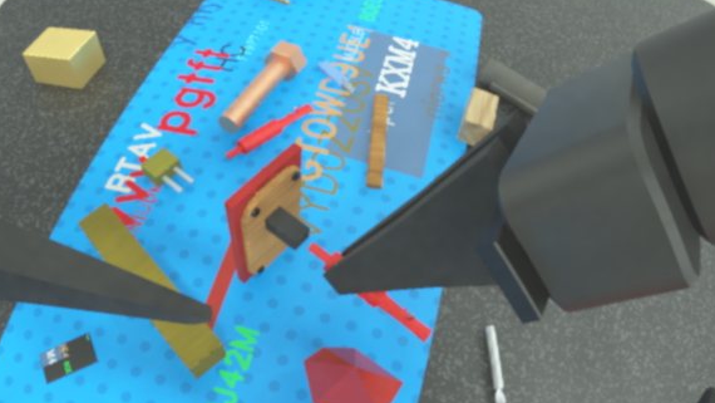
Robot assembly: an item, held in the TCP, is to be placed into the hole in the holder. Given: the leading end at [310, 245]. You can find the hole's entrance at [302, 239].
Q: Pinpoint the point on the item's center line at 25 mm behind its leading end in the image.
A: [359, 282]

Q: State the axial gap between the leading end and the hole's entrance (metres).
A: 0.004

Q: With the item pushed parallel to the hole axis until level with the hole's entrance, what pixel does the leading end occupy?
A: [302, 239]

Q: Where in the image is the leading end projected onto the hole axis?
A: [310, 245]

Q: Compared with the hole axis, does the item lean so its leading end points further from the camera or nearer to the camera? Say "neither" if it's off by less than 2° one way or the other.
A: nearer

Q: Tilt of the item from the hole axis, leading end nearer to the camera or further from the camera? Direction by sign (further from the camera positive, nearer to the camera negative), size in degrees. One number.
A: -9.9

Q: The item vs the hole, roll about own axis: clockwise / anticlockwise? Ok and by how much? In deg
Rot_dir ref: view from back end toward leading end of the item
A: Can't tell exactly from this view: probably between 40.0° clockwise and 19.0° anticlockwise. I'd look again from closer, or from another side.

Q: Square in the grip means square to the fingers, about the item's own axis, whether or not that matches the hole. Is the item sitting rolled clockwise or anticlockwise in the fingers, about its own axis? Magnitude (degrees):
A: Hard to tell from this view: somewhere between 32.0° clockwise and 27.0° anticlockwise. A closer look or another angle would help.

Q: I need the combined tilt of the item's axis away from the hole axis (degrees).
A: 9.9
